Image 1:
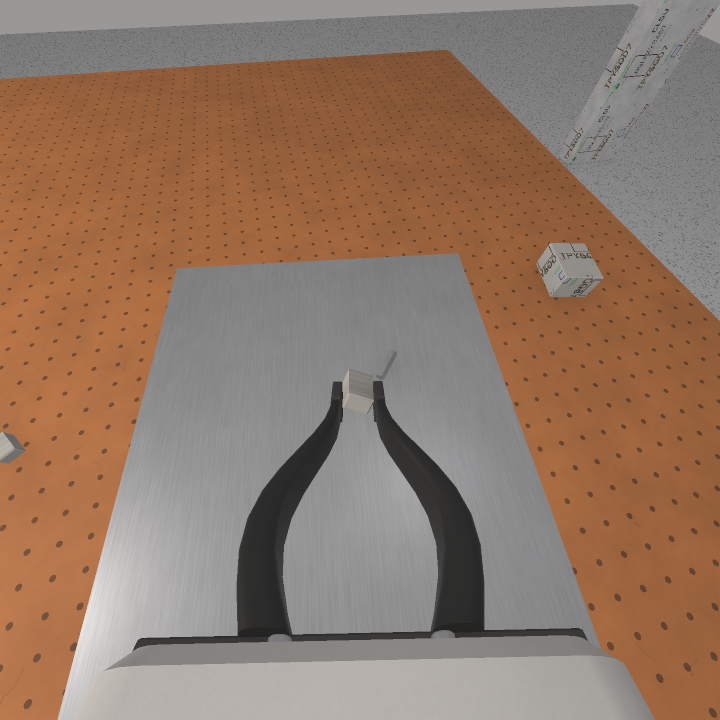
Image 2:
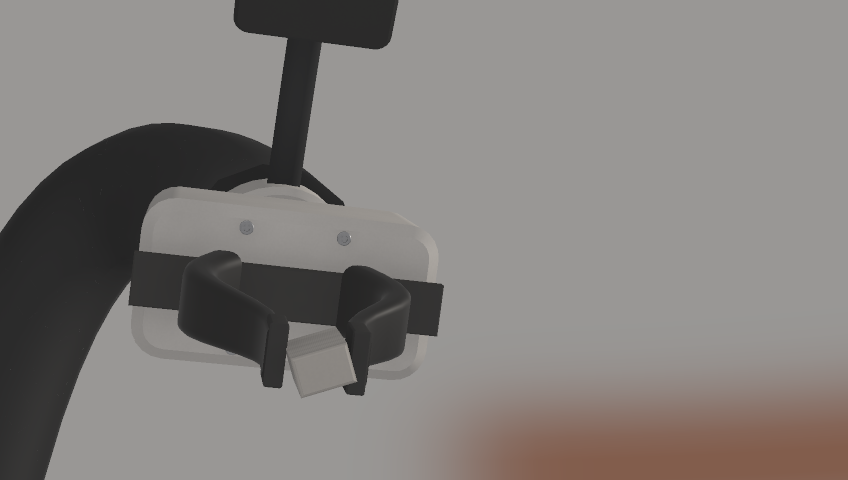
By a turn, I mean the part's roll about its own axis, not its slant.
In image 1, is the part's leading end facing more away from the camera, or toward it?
Away
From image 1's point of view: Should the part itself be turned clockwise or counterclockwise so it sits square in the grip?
Counterclockwise
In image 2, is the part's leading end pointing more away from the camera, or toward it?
Toward
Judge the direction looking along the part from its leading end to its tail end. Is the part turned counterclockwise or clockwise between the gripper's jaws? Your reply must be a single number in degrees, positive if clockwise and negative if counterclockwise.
-22
